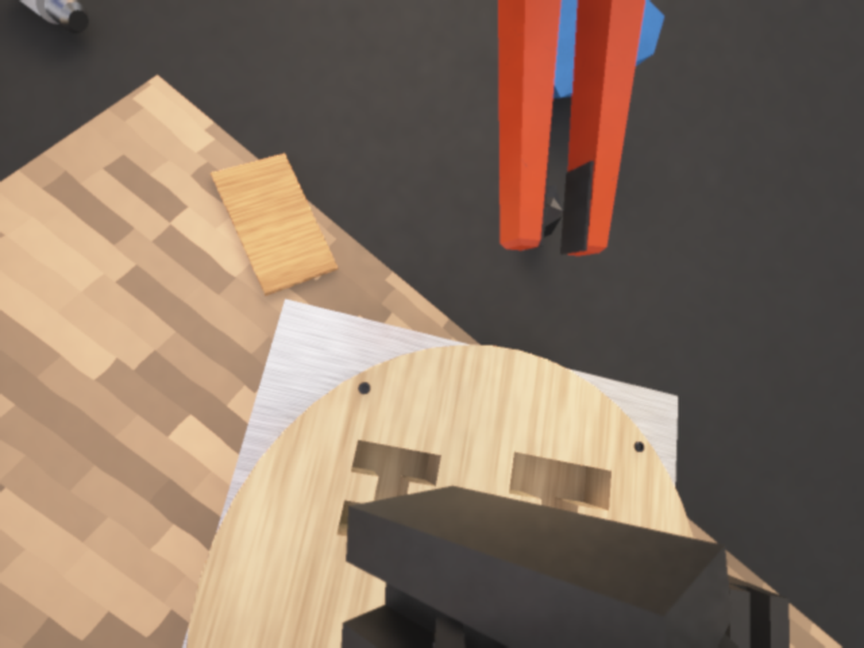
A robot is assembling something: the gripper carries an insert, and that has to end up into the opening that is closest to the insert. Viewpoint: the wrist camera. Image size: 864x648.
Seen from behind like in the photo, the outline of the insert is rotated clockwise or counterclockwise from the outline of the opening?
counterclockwise
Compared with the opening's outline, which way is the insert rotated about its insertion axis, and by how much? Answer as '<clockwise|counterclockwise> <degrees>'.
counterclockwise 11
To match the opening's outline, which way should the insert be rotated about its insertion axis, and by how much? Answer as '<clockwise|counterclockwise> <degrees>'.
clockwise 11
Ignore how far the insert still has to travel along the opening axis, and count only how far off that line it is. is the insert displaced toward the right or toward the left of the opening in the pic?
toward the left
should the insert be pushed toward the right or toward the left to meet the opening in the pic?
toward the right
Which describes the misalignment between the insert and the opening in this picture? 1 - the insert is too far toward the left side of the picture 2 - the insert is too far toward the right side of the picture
1
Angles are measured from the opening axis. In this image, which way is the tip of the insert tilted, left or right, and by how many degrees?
Left, 31 degrees
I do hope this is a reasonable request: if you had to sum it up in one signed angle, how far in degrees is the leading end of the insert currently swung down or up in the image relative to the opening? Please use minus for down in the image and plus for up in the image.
+2°
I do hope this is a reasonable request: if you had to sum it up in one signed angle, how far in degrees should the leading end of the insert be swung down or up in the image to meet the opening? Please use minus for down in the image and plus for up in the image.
-2°
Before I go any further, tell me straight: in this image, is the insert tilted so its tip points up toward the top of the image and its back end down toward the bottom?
Yes
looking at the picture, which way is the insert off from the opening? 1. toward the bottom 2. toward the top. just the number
1
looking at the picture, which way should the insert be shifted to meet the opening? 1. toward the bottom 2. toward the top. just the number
2
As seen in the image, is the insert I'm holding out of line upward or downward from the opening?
downward
